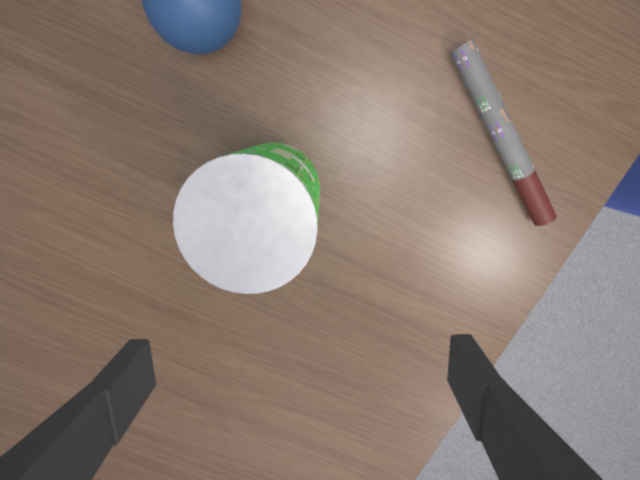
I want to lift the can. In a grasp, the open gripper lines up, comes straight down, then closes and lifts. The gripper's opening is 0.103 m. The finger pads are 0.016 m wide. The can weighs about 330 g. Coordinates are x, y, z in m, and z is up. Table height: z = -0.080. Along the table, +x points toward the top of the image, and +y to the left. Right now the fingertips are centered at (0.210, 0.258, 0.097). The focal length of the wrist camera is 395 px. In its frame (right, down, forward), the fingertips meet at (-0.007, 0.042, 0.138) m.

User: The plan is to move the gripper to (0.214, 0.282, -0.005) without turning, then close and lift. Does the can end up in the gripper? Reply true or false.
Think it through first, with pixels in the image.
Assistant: Open fingertips: (183, 256) and (356, 253)
Their height above the table: 0.075 m
Way in: clear.
The fingers overlap it by 0.047 m from their tips.
They meet a corner or a slope.
That's too steep for friction to hold.
Answer: false

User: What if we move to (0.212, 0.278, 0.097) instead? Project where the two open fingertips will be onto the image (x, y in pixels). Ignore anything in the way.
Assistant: (97, 357) and (391, 352)

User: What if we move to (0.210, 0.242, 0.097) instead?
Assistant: (199, 362) and (495, 358)
